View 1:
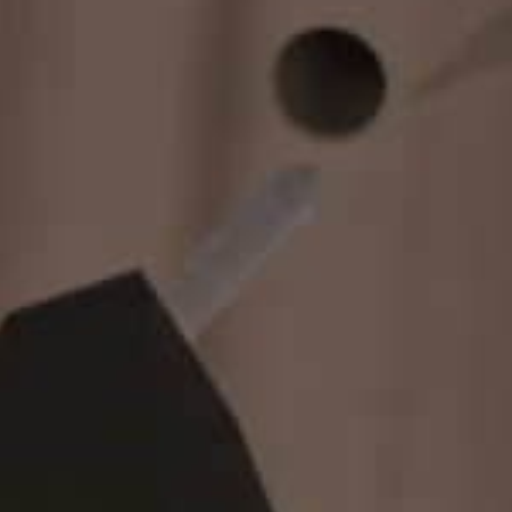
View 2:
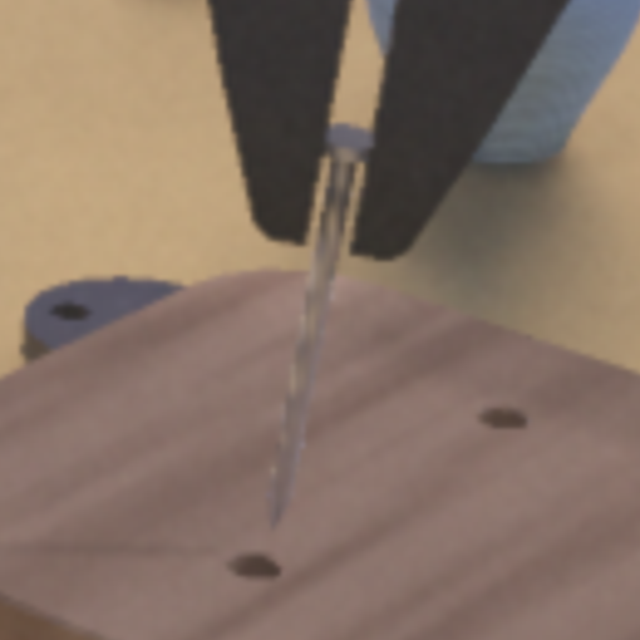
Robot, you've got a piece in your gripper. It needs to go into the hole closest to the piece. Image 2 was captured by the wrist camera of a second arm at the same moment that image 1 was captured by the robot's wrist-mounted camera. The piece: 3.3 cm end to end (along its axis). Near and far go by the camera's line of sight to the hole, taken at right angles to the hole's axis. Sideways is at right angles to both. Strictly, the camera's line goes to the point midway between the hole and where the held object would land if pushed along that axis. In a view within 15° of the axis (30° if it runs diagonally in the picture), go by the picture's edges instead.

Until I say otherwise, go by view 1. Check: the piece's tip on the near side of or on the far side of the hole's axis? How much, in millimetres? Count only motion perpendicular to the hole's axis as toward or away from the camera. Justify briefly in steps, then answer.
View 1: tip at (316, 168), hole at (328, 84)
View 2: tip at (272, 529), hole at (255, 565)
Let g be the gap along the axis, d the offset away from view 1's camera, and s the offset to the right in view 1
s ≈ 1.1 mm
In view 1 it looks 2.7 mm out along the axis: 0.38 g + 0.93 d - 0.01 s = 2.7
In view 2 it looks 2.8 mm out along the axis: 0.89 g + 0.27 d + 0.36 s = 2.8
Solving: g = 2.1 mm, d = 2.1 mm
Answer: Far side, 2.1 mm
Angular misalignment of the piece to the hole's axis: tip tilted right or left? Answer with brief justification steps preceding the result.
Tip at (316, 168)
10 mm back along its center line: (223, 263)
If it were straight, that would be at (254, 280)
The difference has a component of 35.0 px left
At about 31.42 px/mm, that's 35.0 / 31.42 = 1.1 mm
Its tail end leans asin(1.1 / 10) = 6° that way, so its tip points right
Answer: Right
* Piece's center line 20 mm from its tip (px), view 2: (318, 294)
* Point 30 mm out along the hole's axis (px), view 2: (295, 188)
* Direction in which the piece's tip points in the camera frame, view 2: [-0.13, 0.84, 0.53]
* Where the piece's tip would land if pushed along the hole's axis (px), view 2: (270, 553)
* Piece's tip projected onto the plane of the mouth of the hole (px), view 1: (328, 148)
